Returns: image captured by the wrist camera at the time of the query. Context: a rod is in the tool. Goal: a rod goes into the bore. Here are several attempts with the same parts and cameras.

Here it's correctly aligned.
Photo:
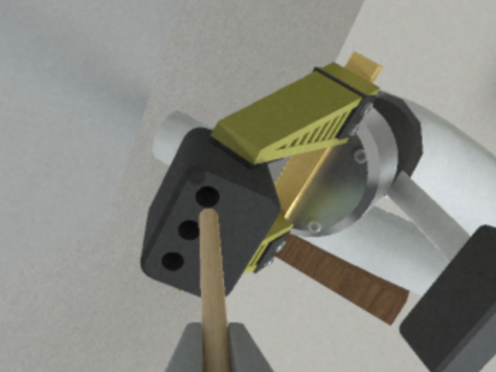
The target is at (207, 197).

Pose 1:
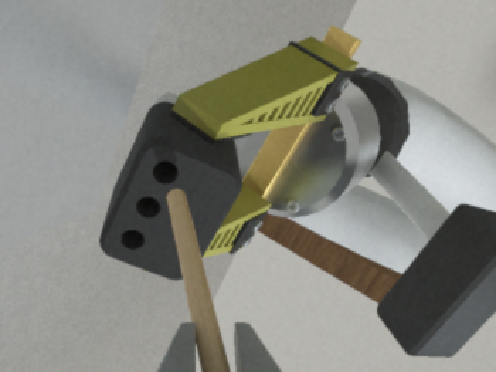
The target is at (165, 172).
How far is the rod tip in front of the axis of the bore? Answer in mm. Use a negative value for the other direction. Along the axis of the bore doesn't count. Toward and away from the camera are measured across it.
-1.2

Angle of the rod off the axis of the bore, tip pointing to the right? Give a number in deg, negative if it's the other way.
-10

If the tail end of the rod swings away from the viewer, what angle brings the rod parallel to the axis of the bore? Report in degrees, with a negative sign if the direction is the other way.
-6
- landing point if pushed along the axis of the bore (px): (177, 178)

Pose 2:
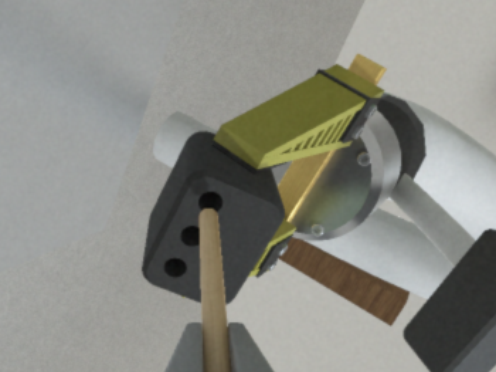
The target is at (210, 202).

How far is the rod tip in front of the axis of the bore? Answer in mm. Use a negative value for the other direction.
0.3

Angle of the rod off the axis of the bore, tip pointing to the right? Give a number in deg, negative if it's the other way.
0

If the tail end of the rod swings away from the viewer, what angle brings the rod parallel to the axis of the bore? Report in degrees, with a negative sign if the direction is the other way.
0
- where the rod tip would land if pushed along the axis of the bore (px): (207, 201)

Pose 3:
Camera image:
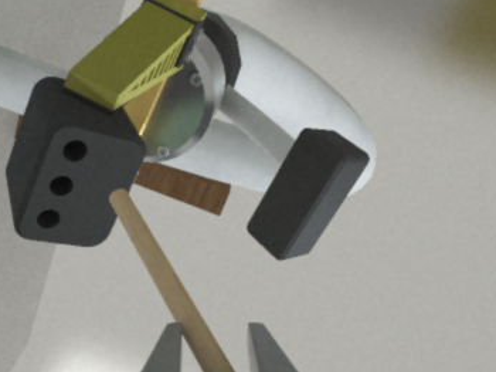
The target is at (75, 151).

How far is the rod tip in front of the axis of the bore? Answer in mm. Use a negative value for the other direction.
-1.2

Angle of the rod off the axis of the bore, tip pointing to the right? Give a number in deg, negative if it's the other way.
-4

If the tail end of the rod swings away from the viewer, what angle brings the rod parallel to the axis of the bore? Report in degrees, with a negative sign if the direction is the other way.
-4
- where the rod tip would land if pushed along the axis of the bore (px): (96, 147)

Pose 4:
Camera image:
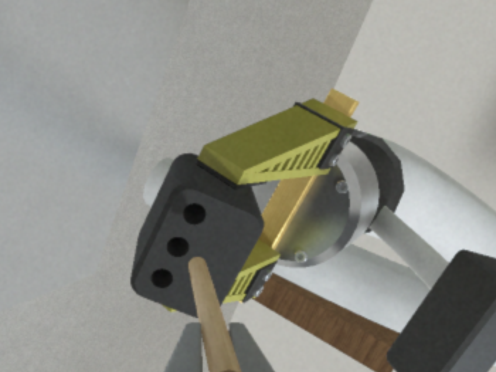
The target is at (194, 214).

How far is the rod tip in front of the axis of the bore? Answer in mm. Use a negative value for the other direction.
-6.3

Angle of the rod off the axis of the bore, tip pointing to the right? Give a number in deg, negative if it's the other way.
-3

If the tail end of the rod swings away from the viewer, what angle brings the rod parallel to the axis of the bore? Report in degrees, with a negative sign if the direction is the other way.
13
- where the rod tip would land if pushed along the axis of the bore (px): (195, 237)

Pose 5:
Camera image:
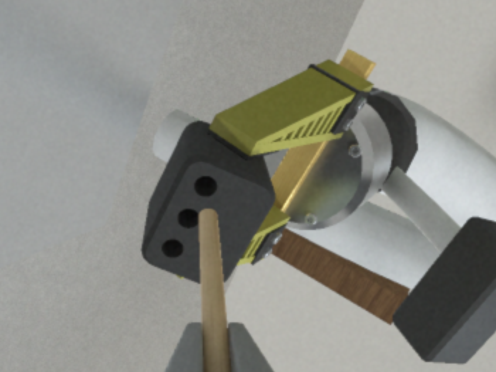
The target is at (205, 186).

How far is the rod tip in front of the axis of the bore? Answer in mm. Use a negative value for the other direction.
0.4

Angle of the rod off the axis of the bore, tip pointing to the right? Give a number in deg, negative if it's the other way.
0

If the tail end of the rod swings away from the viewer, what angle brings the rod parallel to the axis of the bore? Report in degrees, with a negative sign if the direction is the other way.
0
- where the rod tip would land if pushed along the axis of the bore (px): (206, 185)

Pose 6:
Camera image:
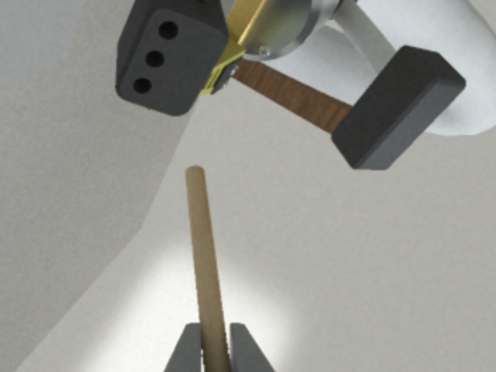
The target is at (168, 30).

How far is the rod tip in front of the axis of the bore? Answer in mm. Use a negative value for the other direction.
-1.2

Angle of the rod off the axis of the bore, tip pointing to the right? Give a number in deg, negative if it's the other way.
0

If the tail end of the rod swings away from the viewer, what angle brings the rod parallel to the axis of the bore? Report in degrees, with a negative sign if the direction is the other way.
0
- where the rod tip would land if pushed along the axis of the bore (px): (178, 33)

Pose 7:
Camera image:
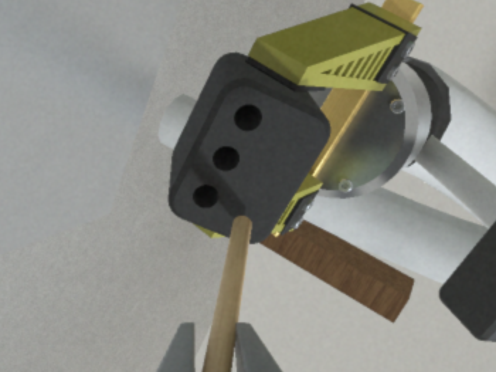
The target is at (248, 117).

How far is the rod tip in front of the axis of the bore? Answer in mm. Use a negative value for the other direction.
-22.4

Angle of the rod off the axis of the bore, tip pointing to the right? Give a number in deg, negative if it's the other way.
9

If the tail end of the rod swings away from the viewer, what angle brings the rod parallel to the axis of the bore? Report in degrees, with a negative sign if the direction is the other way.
5
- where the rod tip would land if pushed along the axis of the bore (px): (241, 216)
